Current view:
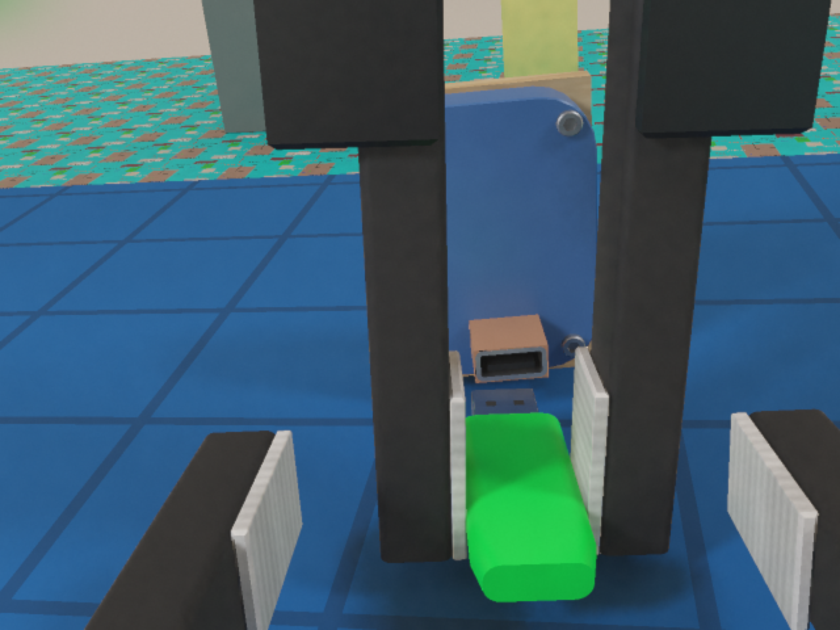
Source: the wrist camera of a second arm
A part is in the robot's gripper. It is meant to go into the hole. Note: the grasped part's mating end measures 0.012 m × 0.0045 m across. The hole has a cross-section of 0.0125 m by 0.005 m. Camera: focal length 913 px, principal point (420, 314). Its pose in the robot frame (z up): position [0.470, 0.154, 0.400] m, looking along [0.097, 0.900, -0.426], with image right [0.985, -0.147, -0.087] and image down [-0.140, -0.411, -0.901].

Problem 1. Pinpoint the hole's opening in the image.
(511, 364)
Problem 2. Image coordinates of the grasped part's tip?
(501, 398)
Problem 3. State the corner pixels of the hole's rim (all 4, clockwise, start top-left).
(479, 355), (541, 350), (542, 372), (481, 377)
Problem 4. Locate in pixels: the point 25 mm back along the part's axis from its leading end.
(516, 470)
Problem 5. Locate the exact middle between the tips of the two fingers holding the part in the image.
(519, 527)
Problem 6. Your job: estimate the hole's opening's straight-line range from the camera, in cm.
18.6 cm
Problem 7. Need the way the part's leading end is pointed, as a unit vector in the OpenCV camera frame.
[-0.02, -0.41, 0.91]
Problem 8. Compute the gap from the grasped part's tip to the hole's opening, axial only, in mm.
8.2
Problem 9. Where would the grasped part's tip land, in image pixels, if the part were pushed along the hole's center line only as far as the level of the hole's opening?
(498, 378)
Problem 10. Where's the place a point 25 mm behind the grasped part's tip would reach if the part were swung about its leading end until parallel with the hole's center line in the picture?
(516, 473)
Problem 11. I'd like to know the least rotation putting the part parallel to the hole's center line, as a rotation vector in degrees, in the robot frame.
[1, 0, 0]
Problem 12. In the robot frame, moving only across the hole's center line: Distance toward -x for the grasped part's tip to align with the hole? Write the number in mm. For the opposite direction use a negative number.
-2.8
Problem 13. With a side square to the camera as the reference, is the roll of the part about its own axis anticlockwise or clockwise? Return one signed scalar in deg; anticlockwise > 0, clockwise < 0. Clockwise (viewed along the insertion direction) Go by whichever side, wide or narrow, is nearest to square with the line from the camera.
-10
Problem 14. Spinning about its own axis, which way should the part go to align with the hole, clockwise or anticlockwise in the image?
It should go anticlockwise.
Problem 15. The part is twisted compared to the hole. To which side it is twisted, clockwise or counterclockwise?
Clockwise
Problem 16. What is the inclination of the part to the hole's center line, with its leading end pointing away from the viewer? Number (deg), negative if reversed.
1
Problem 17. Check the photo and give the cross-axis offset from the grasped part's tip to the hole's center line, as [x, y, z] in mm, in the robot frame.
[2.8, -0.4, 3.0]
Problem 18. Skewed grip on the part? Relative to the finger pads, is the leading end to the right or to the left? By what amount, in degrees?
0°
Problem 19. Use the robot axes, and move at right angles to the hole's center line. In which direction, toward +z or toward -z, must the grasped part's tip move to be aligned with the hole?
+z
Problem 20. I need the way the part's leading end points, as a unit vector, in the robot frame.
[0.13, 0.99, -0.02]
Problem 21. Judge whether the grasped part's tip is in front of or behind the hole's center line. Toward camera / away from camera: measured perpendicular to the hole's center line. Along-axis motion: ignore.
Behind
